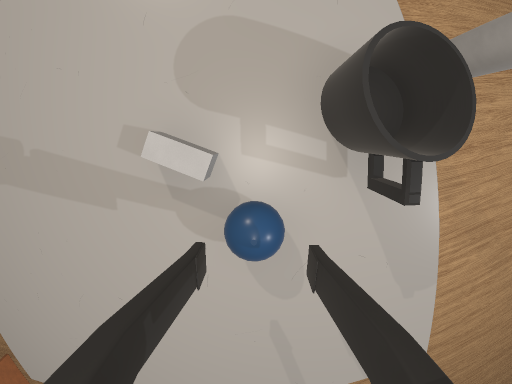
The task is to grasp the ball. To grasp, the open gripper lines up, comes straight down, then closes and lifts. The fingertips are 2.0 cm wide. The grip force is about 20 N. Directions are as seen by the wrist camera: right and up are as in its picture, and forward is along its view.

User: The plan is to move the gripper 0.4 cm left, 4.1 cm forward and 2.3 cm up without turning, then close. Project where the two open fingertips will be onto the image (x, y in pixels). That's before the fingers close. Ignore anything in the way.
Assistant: (210, 214) and (292, 216)

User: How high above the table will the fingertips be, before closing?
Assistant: 2.8 cm

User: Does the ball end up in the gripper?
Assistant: Yes
